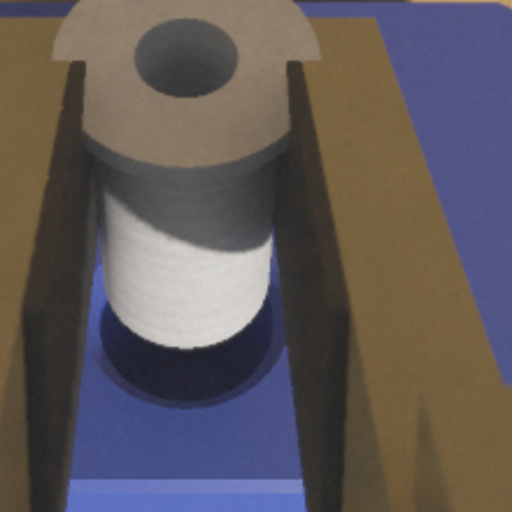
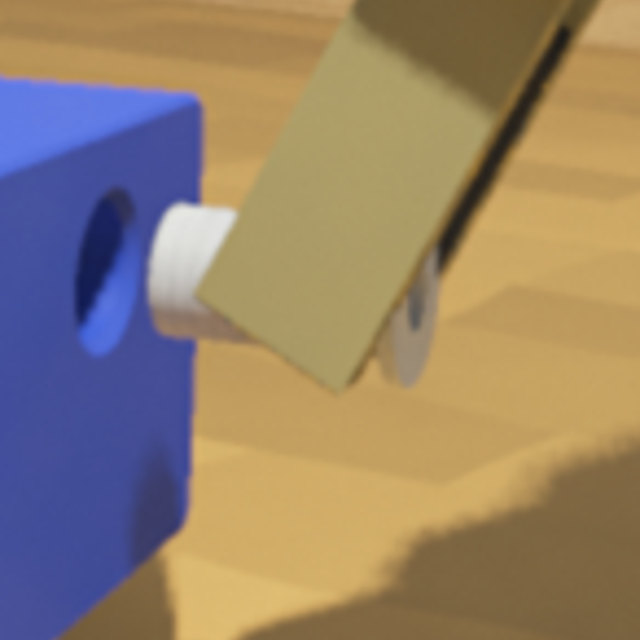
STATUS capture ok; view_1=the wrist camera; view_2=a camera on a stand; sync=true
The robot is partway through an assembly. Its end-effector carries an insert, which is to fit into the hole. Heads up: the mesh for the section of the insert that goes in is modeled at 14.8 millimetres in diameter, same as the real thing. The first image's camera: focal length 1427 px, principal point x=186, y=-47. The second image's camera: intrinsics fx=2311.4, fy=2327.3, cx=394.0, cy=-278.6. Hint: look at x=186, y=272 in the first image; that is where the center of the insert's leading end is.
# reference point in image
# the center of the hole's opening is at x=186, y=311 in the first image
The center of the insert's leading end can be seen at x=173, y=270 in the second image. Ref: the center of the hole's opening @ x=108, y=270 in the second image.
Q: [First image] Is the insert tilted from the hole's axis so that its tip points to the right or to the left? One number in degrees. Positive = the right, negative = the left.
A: 0
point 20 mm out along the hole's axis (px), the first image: x=186, y=188
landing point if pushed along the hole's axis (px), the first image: x=186, y=319
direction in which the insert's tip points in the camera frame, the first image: [0.00, 0.70, 0.72]
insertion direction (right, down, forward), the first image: [0.00, 0.70, 0.72]
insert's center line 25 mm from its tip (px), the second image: x=378, y=292
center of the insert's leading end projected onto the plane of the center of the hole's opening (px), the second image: x=108, y=263
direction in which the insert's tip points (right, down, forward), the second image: [-0.96, -0.04, 0.28]
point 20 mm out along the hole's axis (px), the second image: x=268, y=287
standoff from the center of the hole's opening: 8 mm
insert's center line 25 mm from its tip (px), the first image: x=186, y=96
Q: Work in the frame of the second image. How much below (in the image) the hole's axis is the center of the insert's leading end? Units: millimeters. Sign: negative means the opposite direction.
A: -1
